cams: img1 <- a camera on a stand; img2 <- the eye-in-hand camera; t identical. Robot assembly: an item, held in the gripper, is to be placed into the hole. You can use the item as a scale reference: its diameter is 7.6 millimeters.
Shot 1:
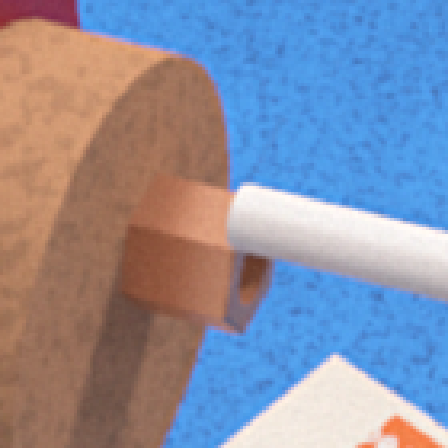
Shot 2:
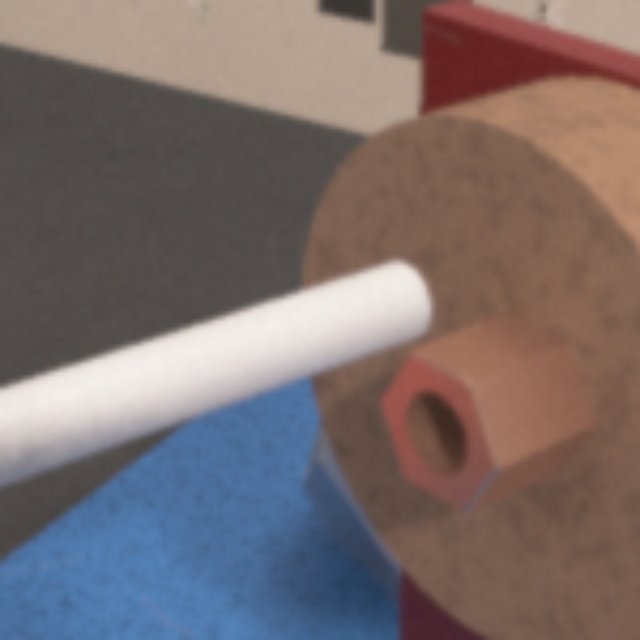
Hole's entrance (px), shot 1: [254, 268]
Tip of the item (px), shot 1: [240, 216]
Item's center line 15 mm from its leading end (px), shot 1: [359, 246]
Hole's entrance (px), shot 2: [436, 433]
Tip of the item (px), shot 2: [403, 300]
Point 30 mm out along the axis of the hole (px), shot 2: [192, 537]
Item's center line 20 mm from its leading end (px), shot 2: [239, 356]
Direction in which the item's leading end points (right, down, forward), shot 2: [0.79, -0.27, 0.55]
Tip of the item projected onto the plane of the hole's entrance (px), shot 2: [412, 297]
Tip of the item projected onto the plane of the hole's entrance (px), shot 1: [230, 214]

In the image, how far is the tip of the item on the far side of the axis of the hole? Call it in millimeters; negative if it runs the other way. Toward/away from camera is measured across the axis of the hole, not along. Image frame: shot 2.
-5

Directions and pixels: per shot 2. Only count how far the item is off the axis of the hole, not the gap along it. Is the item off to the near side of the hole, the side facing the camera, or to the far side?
near
